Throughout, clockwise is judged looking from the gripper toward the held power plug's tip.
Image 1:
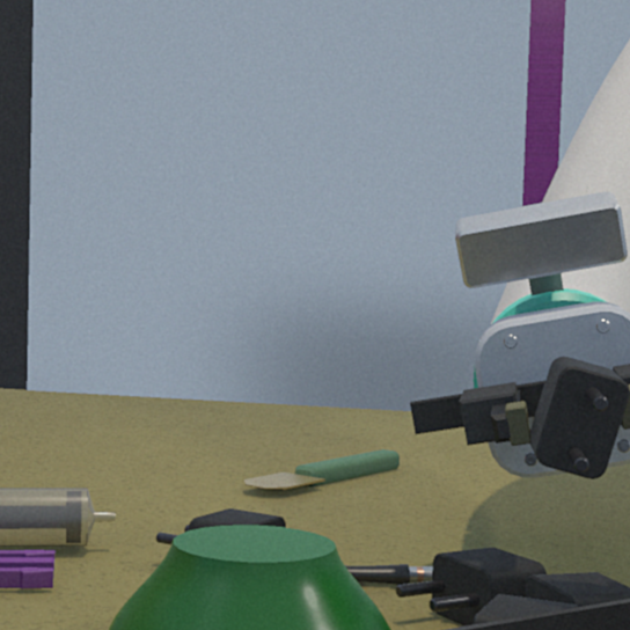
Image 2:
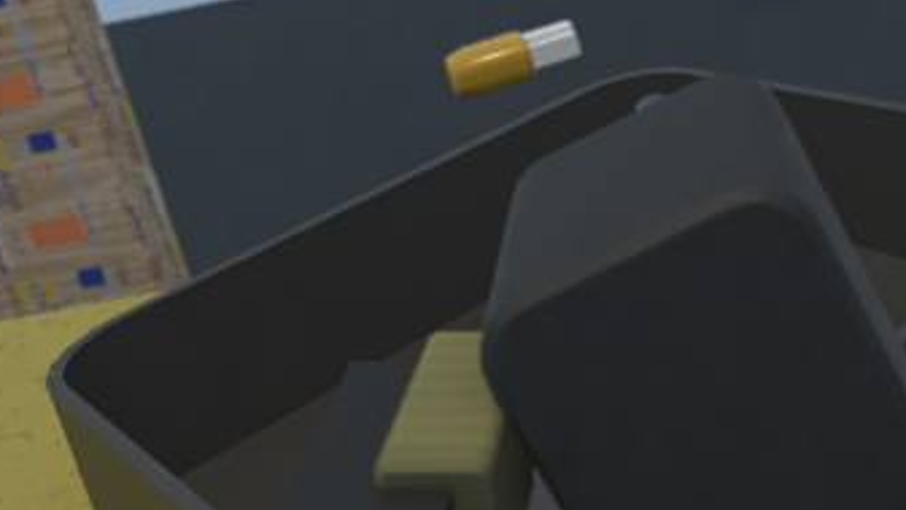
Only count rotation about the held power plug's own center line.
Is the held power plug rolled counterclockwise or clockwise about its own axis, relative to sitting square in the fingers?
Counterclockwise

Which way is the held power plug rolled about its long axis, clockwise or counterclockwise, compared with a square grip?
Counterclockwise

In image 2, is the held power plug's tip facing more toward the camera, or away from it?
Away
